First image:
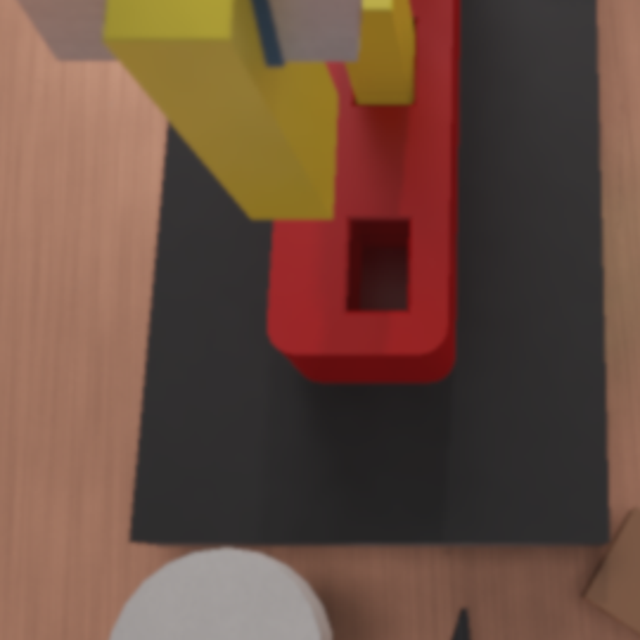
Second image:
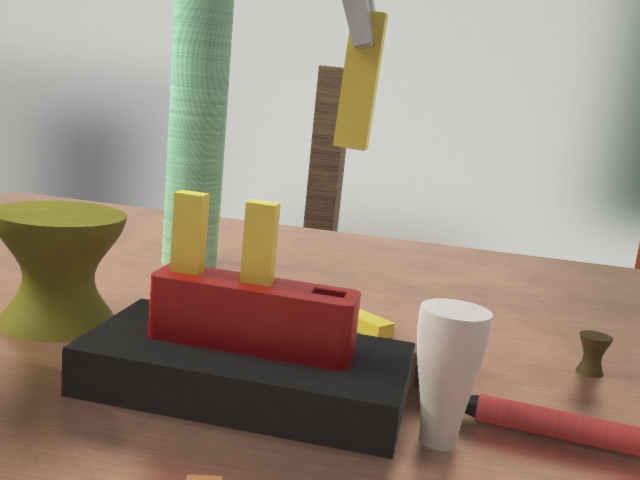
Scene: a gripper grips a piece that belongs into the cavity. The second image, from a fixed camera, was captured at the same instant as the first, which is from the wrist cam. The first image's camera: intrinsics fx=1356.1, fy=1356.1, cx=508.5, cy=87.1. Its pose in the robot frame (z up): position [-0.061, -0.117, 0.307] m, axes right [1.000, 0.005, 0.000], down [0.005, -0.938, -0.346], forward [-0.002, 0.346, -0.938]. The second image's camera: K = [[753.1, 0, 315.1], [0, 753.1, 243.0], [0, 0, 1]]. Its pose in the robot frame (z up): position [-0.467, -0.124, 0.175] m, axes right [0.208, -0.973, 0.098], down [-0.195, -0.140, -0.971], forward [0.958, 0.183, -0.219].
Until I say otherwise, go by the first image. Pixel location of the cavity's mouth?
(378, 264)
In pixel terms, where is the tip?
(295, 157)
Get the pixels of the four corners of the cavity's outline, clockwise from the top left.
(349, 218), (409, 218), (407, 311), (345, 311)
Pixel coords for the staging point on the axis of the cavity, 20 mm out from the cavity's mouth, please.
(367, 238)
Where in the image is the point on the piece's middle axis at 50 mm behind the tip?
(215, 18)
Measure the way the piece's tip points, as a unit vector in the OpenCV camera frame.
[0.00, 0.31, 0.95]
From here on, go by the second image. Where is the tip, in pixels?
(350, 147)
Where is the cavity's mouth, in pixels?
(328, 292)
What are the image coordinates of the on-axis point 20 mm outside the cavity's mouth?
(332, 256)
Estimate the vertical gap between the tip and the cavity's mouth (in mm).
78.0 mm
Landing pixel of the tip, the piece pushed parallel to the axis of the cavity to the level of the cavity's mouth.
(334, 295)
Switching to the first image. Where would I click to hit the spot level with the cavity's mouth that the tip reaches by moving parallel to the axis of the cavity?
(359, 284)
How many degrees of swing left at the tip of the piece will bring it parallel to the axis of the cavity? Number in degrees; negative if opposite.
0.0
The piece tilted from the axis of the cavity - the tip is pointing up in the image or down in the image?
Up
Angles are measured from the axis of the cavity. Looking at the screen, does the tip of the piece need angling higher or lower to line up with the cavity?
Lower
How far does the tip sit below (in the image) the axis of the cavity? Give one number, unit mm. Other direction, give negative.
3.7
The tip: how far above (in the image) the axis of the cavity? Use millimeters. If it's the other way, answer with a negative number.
-3.7
